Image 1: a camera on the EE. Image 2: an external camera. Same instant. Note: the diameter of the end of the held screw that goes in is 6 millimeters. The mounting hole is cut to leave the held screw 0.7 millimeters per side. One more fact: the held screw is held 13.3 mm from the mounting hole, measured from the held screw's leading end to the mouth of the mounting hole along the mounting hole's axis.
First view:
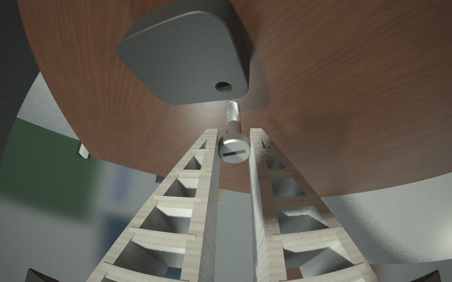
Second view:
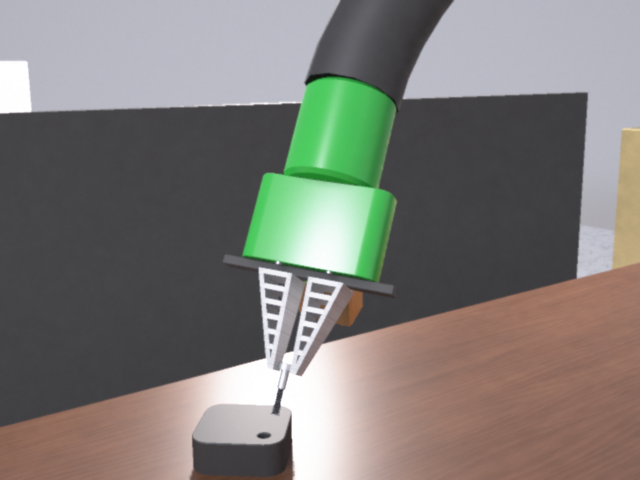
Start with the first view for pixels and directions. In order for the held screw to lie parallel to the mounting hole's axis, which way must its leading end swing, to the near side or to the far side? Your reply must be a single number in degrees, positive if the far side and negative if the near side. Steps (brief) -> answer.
If it were straight, the held screw would be seen about 57° from end-on
It's seen about 30° from end-on
Its tail end leans 57 - 30 = 27° to the near side, so its leading end points to the far side
Answer: -27

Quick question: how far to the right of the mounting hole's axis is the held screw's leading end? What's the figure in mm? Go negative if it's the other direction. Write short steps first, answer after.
Leading end at [233, 106], mounting hole at [223, 87]
Gap along the axis ≈ 13.3 mm
Pushed straight in, it lands at [235, 84]
Its miss has a component of 11.7 px right
Scale that way ≈ 1.91 px/mm
Offset = 11.7 / 1.91 = 6.1 mm
Answer: 6.1

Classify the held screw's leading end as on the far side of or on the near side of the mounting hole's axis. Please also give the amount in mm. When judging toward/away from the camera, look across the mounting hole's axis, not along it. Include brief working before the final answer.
The first view: leading end at [233, 106], mounting hole at [223, 87]
The second view: leading end at [274, 415], mounting hole at [263, 435]
Let g be the gap along the axis, d the offset away from the first view's camera, and s the offset to the right in the first view
s ≈ 6.1 mm
In the first view it looks 8.1 mm out along the axis: 0.78 g + 0.62 d - 0.02 s = 8.1
In the second view it looks 11.9 mm out along the axis: 0.9 g - 0.38 d - 0.23 s = 11.9
Solving: g = 13.3 mm, d = -3.5 mm
Answer: 3.5 mm to the near side
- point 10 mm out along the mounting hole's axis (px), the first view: [221, 102]
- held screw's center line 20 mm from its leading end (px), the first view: [234, 131]
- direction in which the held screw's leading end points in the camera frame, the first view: [0.04, -0.66, 0.75]
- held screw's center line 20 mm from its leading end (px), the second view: [282, 382]
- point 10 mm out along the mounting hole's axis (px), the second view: [263, 420]
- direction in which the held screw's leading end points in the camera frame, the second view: [-0.23, 0.95, -0.20]
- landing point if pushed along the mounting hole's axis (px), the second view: [275, 435]

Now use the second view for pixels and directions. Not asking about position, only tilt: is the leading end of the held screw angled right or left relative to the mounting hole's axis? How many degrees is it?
16° left

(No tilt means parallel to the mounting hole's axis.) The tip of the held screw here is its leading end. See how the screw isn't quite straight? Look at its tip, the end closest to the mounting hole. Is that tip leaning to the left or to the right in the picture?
Left
